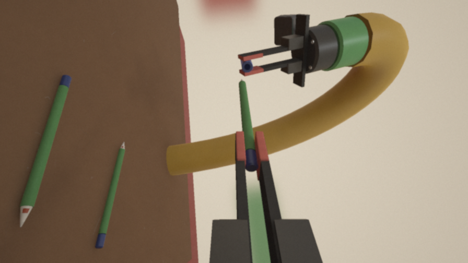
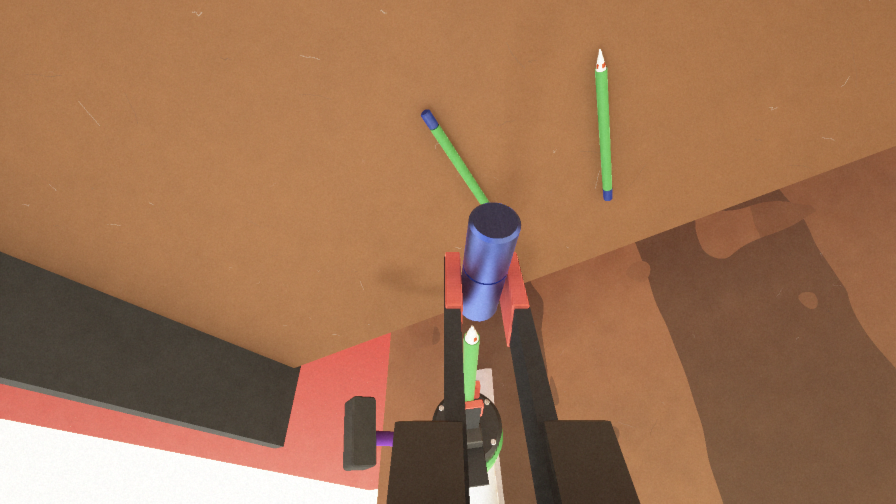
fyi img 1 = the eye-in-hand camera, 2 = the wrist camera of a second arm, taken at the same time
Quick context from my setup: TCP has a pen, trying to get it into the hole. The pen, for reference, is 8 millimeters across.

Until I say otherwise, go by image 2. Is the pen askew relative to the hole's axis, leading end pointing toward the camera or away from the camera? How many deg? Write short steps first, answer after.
Leading end at [472, 326]
50 mm back along its center line: [470, 362]
If it were straight, that would be at [464, 363]
The difference has a component of 2.0 px away from the camera
At about 1.7 px/mm, that's 2.0 / 1.7 = 1.2 mm
Its rear end leans asin(1.2 / 50) = 1° that way, so its leading end points toward the camera
=> 1 degree toward
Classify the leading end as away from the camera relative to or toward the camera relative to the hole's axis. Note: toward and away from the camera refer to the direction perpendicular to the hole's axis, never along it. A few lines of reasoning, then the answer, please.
Image 2: leading end at [472, 326], hole at [477, 303]
Image 1: leading end at [241, 79], hole at [247, 67]
Let g be the gap along the axis, d the offset away from image 2's camera, and s the offset to the right in image 2
s ≈ -0.1 mm
In image 2 it looks 10.7 mm out along the axis: 0.47 g - 0.88 d = 10.7
In image 1 it looks -9.6 mm across the axis (right is positive): -1.0 d + 0.05 s = -9.6
Solving: g = 40.7 mm, d = 9.6 mm
=> away
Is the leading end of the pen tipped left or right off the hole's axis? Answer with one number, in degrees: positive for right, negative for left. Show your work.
Leading end at [472, 326]
50 mm back along its center line: [470, 362]
If it were straight, that would be at [464, 363]
The difference has a component of 5.5 px right
At about 1.77 px/mm, that's 5.5 / 1.77 = 3.1 mm
Its rear end leans asin(3.1 / 50) = 4° that way, so its leading end points left
=> -4
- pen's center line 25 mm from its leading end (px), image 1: [242, 88]
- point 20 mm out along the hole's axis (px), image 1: [248, 71]
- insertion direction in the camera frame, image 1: [-0.02, -0.52, 0.86]
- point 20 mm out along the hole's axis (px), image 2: [472, 325]
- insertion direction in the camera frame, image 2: [0.05, -0.56, -0.83]
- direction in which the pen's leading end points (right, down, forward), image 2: [-0.02, -0.55, -0.83]
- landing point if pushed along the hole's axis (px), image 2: [481, 282]
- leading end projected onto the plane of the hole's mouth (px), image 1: [240, 69]
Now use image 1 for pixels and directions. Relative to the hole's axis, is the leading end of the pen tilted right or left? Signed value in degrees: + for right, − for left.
1
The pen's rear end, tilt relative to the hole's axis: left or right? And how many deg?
1 degree left
